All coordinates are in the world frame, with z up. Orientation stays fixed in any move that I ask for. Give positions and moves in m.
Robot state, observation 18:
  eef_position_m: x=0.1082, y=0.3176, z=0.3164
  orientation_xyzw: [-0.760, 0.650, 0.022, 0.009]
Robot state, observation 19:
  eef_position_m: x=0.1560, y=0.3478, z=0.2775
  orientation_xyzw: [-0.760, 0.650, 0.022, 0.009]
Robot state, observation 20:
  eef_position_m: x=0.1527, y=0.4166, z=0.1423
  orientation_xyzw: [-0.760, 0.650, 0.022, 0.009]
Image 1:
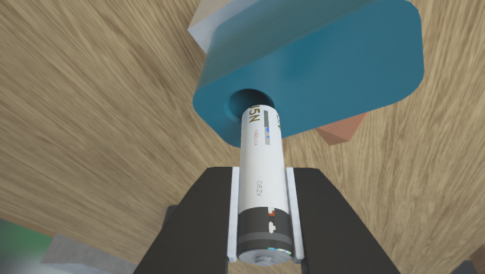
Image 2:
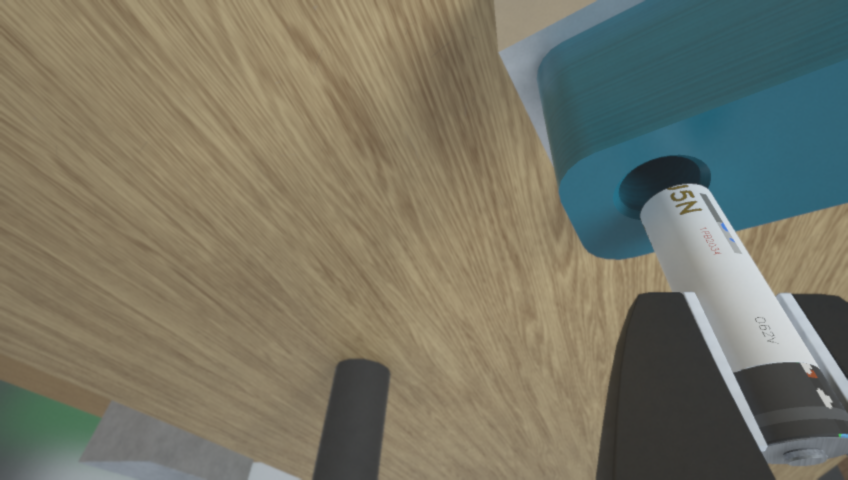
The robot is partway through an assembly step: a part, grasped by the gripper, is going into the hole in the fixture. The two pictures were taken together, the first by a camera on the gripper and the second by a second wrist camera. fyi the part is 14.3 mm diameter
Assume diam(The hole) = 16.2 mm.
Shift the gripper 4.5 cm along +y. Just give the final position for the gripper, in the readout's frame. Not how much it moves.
x=0.1527, y=0.4616, z=0.1423

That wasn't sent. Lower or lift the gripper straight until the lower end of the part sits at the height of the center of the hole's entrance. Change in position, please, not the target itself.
x=0.0000, y=0.0000, z=-0.0009
